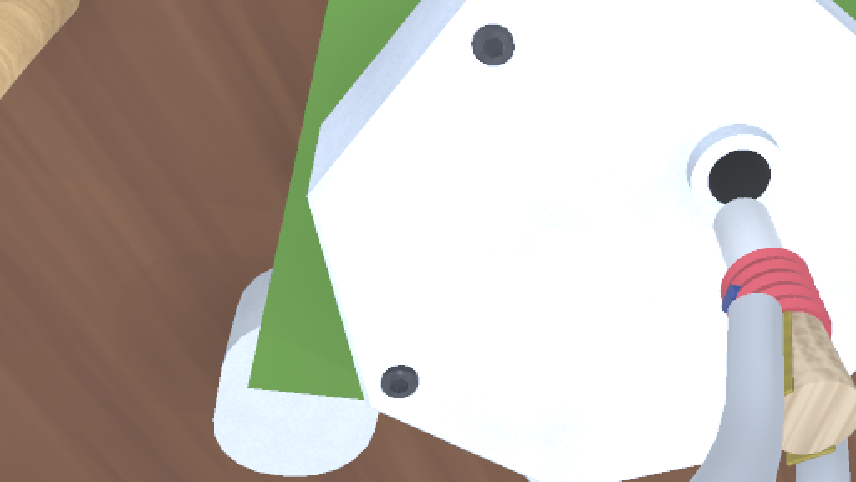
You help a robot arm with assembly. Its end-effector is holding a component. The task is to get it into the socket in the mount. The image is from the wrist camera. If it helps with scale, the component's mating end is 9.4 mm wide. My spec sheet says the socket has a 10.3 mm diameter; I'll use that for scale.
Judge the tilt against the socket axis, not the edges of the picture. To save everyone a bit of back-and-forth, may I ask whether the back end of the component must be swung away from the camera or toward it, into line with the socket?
Toward
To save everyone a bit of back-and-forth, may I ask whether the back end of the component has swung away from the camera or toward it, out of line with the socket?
Away
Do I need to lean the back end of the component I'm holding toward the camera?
Yes.
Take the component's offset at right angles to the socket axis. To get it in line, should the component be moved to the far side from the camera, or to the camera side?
To the camera side, 7.4 mm.
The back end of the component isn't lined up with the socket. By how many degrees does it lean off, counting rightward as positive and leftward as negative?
-2°
